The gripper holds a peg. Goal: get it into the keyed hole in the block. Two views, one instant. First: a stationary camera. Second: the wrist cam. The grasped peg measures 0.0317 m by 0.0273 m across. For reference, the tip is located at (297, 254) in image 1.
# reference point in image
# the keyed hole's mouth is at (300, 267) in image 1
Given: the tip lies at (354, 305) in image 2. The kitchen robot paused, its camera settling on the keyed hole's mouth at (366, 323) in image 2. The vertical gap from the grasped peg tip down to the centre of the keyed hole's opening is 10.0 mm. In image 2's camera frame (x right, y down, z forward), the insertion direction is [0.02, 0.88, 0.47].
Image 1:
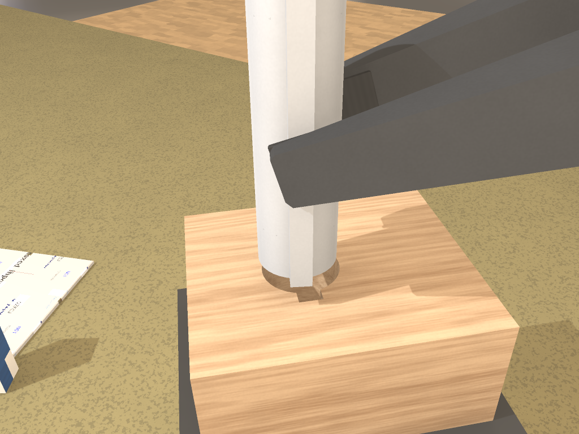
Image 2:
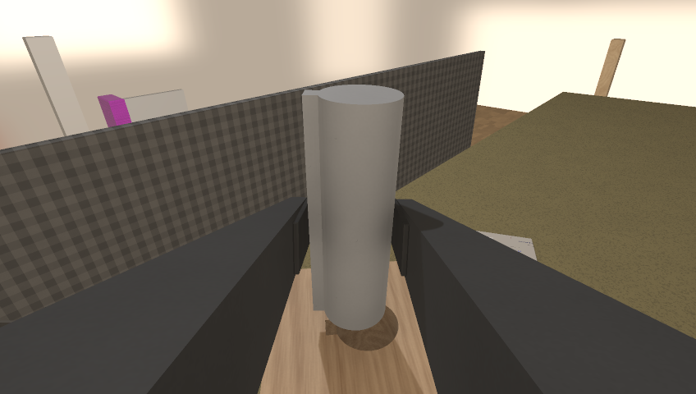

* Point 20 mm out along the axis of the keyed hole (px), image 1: (299, 222)
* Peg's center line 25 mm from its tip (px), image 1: (296, 191)
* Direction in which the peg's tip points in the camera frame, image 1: [0.01, 0.85, 0.52]
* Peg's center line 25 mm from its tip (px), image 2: (355, 261)
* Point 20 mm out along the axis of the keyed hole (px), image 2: (366, 290)
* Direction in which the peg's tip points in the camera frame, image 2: [-0.02, 0.87, 0.49]
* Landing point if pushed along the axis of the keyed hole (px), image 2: (354, 321)
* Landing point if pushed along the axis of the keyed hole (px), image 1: (297, 276)
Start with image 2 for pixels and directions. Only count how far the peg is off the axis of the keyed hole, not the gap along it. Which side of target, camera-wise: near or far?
Far.
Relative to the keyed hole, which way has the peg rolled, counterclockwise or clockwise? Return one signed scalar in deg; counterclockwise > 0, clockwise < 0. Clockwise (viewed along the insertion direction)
-7
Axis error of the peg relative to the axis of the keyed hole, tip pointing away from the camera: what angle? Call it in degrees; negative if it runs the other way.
1
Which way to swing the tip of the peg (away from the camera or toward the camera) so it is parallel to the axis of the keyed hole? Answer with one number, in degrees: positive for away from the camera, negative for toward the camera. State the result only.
-1
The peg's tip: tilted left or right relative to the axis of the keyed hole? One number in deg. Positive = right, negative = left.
-2
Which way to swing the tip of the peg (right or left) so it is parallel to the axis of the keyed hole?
Right
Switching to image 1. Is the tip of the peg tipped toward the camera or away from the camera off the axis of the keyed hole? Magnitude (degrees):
Toward, 2°
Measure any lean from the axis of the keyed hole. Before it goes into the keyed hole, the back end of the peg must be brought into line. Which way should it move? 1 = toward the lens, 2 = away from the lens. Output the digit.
1
